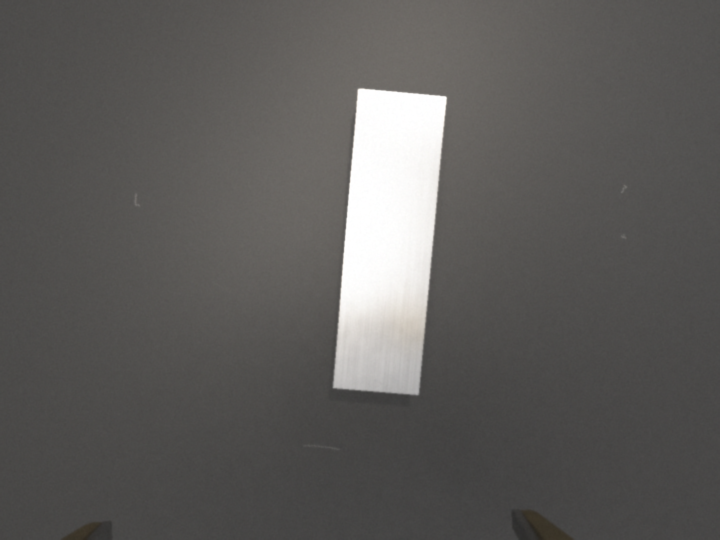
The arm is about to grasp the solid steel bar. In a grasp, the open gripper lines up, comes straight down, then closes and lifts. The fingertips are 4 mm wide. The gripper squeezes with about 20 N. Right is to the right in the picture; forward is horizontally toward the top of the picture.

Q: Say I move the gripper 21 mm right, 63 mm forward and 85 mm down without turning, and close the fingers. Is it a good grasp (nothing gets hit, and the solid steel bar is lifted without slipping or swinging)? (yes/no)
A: no

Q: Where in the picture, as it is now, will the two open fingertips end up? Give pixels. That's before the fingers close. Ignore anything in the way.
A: (276, 243) and (494, 238)

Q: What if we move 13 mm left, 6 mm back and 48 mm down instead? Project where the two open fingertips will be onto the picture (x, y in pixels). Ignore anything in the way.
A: (149, 458) and (419, 450)

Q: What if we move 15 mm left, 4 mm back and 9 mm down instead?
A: (66, 525) and (432, 514)

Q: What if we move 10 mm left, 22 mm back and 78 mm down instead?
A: (191, 465) and (415, 459)

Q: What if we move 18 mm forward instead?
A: (111, 447) and (512, 437)

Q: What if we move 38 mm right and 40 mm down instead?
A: (310, 450) and (593, 442)
